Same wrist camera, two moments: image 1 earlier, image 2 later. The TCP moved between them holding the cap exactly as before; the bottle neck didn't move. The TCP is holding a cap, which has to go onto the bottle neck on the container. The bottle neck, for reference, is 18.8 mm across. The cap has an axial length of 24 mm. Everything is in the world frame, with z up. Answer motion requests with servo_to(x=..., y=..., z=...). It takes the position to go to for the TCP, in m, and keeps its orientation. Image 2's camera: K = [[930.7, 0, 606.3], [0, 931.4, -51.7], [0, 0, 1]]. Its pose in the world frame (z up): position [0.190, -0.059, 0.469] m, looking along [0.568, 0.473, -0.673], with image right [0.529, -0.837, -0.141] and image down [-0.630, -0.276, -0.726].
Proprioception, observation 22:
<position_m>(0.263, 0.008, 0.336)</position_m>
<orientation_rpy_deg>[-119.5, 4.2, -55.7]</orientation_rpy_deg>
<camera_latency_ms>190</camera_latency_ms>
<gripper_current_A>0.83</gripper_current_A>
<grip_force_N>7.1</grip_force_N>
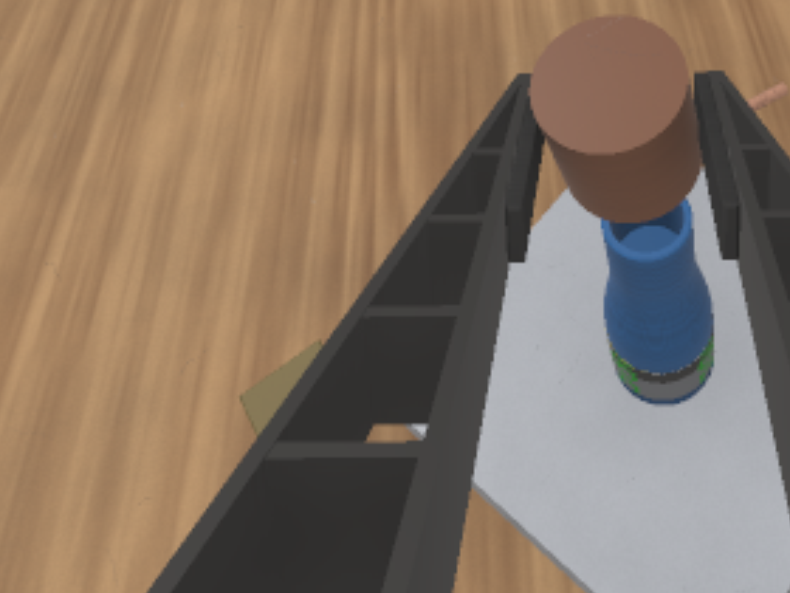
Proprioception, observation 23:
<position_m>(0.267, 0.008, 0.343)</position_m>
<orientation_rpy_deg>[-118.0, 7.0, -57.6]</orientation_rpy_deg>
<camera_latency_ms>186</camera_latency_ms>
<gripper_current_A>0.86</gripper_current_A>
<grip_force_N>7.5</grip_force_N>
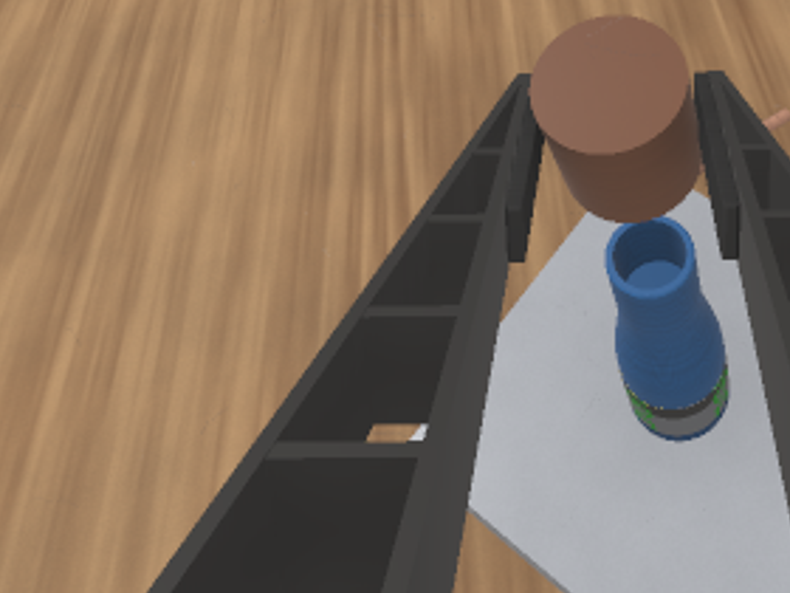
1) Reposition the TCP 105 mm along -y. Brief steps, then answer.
Now at (0.267, 0.008, 0.343)
Move by (0.000, -0.105, 0.000)
x: 0.267 + 0.000 = 0.267
y: 0.008 - 0.105 = -0.097
z: 0.343 + 0.000 = 0.343
Answer: servo_to(x=0.267, y=-0.097, z=0.343)
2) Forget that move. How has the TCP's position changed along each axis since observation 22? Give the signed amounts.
(0.004, 0.000, 0.007)
